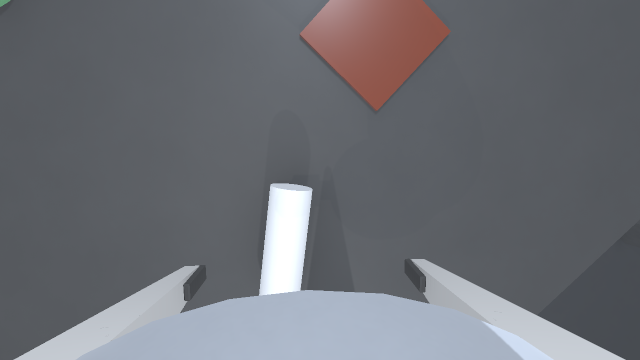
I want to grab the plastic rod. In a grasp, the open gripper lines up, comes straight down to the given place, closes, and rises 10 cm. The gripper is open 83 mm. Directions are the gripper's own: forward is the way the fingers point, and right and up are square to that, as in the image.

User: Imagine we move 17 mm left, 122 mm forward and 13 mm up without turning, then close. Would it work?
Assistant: Yes

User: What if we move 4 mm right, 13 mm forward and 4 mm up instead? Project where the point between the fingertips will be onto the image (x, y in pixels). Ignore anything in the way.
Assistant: [314, 247]

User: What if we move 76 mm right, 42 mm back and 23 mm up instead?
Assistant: [579, 245]

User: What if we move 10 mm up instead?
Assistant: [306, 246]

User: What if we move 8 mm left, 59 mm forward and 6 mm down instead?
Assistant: [292, 238]

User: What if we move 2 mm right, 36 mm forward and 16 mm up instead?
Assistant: [310, 211]

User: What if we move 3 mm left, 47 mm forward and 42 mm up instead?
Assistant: [300, 162]
